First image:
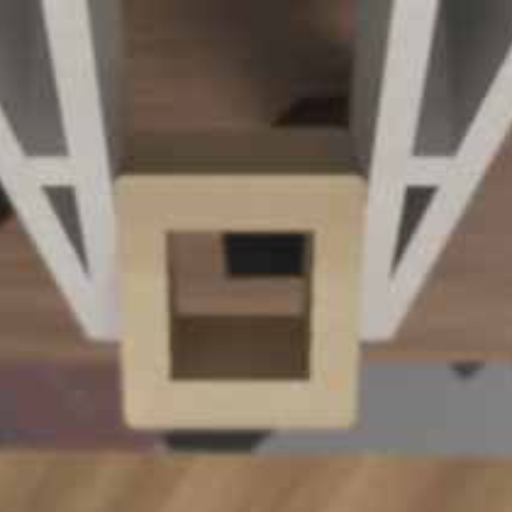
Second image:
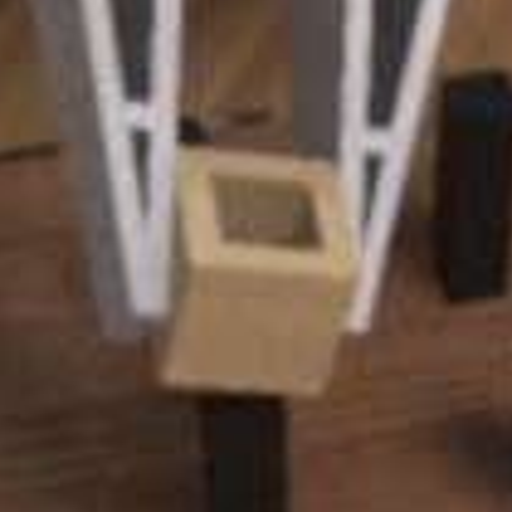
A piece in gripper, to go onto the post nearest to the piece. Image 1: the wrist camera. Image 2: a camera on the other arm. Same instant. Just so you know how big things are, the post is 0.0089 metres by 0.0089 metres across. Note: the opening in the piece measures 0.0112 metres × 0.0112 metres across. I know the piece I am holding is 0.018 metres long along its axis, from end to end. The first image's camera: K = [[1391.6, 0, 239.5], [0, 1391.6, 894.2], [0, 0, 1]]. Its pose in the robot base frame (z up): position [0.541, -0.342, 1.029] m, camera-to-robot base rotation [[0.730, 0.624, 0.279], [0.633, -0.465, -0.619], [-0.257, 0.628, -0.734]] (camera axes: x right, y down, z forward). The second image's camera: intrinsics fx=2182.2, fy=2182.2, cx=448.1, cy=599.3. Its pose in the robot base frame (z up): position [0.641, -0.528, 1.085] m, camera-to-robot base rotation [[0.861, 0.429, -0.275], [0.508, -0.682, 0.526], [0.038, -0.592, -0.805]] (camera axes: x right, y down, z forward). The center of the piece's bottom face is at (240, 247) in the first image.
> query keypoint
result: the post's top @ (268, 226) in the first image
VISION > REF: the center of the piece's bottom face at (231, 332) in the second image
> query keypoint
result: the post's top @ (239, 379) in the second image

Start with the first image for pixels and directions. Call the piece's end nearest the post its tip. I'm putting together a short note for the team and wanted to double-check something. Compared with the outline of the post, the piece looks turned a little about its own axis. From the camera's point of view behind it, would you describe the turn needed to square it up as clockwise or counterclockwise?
Counterclockwise

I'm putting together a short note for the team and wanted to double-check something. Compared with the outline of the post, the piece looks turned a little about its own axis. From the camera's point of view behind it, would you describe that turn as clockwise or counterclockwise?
Clockwise

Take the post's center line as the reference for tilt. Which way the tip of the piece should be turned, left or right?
It should be turned to the right.

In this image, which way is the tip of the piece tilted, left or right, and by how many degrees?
Left, 15 degrees

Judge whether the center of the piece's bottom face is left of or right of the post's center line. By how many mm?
left, 1 mm

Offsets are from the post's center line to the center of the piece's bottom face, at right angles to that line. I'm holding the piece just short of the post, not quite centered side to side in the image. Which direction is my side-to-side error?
Leftward.
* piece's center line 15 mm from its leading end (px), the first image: (240, 297)
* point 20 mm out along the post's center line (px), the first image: (207, 295)
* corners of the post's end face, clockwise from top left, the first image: (216, 175), (312, 171), (318, 277), (225, 278)
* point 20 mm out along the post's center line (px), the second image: (232, 254)
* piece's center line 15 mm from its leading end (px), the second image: (260, 232)
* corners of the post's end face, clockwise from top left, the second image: (193, 358), (268, 345), (286, 400), (209, 415)
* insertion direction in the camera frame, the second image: [-0.04, 0.59, 0.81]
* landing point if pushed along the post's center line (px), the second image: (234, 378)
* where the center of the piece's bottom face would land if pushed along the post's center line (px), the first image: (261, 223)

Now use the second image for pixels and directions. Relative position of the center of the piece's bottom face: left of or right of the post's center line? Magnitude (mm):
left, 1 mm

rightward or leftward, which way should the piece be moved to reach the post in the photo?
rightward
